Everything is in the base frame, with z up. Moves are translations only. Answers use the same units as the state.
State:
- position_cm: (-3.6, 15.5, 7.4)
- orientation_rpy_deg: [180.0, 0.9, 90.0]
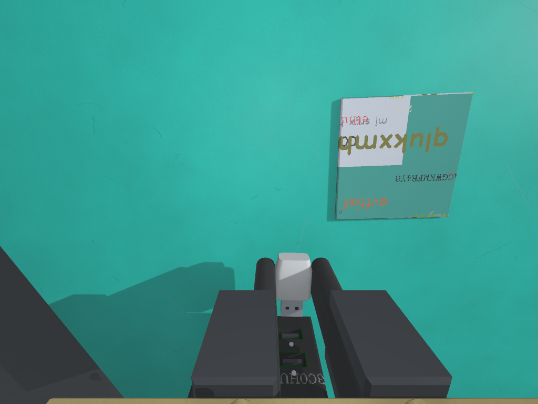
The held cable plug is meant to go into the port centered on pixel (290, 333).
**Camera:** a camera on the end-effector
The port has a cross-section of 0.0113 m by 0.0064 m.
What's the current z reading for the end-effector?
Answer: 7.4 cm
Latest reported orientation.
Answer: [180.0, 0.9, 90.0]
